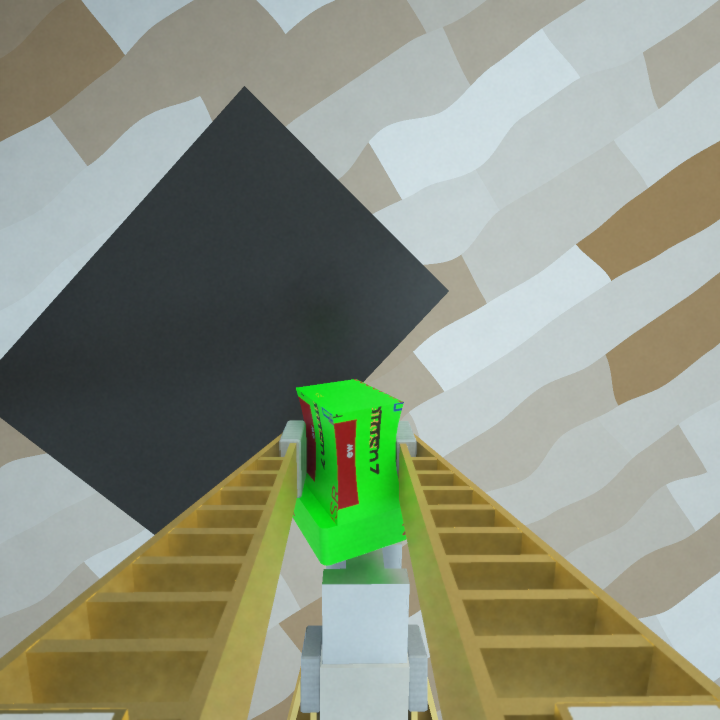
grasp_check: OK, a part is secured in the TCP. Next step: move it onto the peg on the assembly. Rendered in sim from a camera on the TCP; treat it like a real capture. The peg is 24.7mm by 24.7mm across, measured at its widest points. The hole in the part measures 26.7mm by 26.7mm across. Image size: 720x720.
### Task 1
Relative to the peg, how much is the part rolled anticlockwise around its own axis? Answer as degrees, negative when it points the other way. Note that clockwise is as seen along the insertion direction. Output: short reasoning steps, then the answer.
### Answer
Across its leading end, its midline runs from x=305, y=538 to x=392, y=512
Matched to the peg, that would run from x=302, y=526 to x=398, y=523
So it's rolled about 25° anticlockwise
Answer: +25
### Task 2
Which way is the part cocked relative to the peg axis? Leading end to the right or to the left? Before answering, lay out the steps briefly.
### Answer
Leading end at x=350, y=525
30 mm back along its center line: x=347, y=431
If it were straight, that would be at x=351, y=431
The difference has a component of 4.1 px to the left
At about 3.43 px/mm, that's 4.1 / 3.43 = 1.2 mm
Its rear end leans asin(1.2 / 30) = 2° that way, so its leading end points to the right
Answer: right
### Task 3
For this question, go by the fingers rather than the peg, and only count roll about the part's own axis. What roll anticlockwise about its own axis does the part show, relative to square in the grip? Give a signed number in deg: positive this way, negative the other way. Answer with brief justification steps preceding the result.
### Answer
Across its leading end, its midline runs from x=305, y=538 to x=392, y=512
Square in the fingers, that would run from x=302, y=526 to x=398, y=523
So it's rolled about 25° anticlockwise
Answer: +25
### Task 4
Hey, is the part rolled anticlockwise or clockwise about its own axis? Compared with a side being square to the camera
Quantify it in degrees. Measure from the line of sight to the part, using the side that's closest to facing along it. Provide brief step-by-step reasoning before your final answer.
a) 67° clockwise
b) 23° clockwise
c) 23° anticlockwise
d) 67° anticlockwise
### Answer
Across its leading end, its midline runs from x=305, y=538 to x=392, y=512
Square to the camera, that would run from x=302, y=527 to x=398, y=522
So it's rolled about 23° anticlockwise
Answer: c
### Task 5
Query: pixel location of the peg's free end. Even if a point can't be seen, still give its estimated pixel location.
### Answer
x=364, y=556
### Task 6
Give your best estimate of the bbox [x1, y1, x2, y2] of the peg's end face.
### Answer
[322, 532, 407, 584]
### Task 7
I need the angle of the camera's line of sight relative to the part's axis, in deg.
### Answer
58°
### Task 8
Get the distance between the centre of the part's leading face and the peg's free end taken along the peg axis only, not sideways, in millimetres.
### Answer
10.8 mm
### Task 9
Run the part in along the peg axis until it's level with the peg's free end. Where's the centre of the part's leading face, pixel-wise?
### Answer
x=350, y=556
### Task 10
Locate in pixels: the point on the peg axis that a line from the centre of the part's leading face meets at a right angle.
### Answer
x=364, y=524
